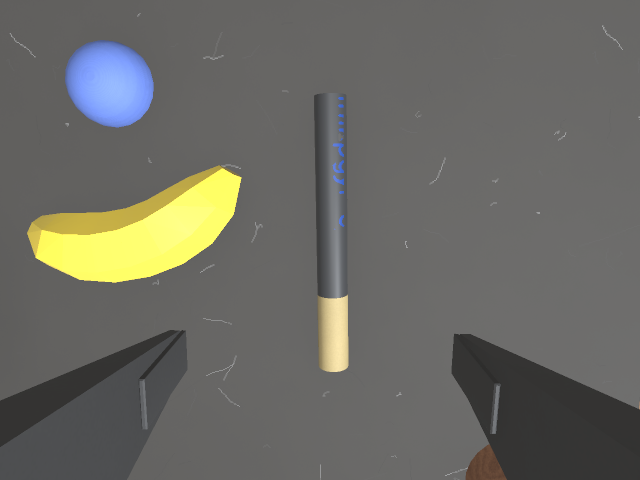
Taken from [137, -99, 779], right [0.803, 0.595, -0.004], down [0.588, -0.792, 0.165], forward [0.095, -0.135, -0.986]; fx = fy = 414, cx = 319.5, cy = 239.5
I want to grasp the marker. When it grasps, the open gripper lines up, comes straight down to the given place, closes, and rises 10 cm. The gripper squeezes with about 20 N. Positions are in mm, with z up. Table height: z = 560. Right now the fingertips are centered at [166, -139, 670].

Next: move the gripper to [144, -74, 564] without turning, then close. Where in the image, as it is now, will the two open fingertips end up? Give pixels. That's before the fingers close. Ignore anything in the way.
[288, 139] and [435, 140]

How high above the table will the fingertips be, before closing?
4 mm

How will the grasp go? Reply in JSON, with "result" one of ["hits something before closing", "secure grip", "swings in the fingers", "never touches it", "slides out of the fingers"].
{"result": "secure grip"}
